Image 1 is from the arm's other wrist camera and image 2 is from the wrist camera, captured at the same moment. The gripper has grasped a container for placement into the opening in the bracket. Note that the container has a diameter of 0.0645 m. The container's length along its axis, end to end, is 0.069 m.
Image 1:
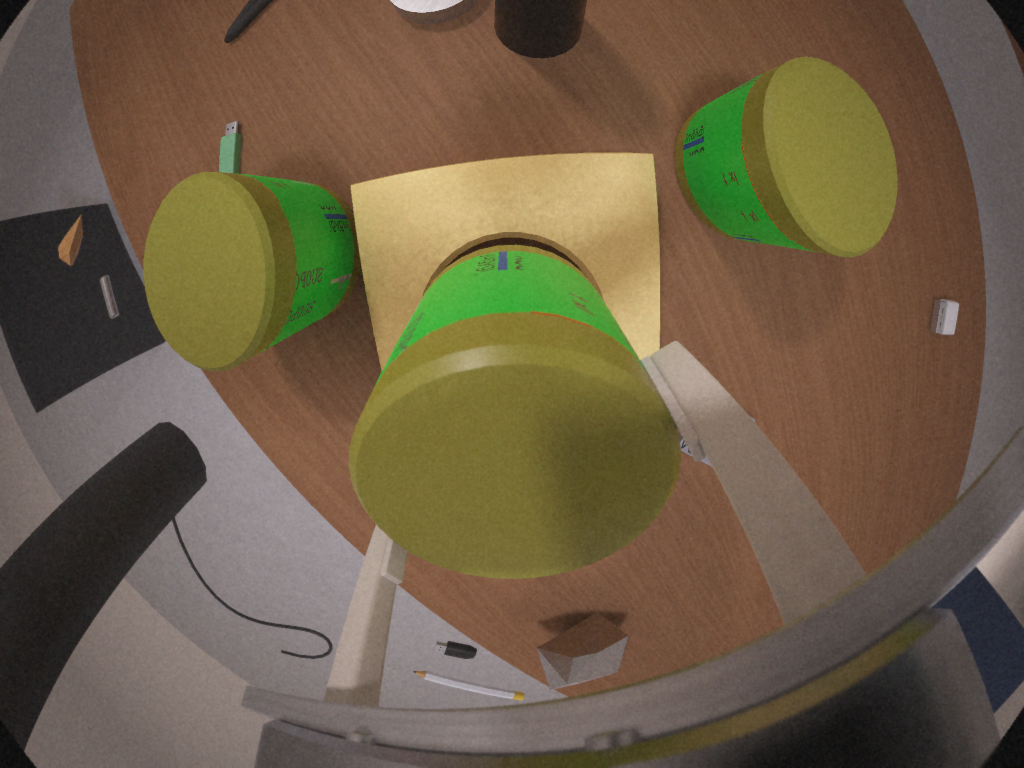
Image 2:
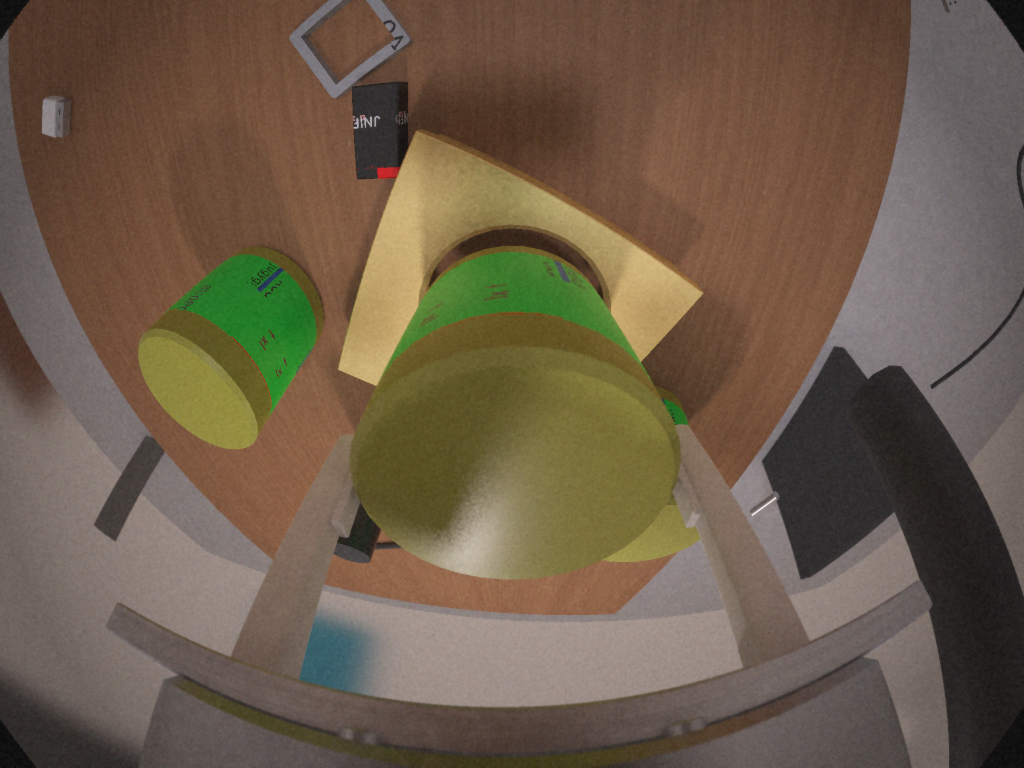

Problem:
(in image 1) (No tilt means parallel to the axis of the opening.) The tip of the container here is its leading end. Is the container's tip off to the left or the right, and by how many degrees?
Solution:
The left, 2°

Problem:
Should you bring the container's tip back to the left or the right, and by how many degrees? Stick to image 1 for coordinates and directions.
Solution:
The right, 2°

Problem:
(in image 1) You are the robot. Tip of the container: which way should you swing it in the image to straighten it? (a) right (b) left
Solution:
a

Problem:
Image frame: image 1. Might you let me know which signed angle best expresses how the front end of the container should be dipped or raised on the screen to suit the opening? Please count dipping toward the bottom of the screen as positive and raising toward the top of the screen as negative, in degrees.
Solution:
+10°

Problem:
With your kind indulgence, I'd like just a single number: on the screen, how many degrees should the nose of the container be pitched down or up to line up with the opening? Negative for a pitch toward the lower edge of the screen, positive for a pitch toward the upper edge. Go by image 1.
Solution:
-10°

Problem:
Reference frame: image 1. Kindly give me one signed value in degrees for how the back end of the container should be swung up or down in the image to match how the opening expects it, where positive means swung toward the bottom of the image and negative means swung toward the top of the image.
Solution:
-10°
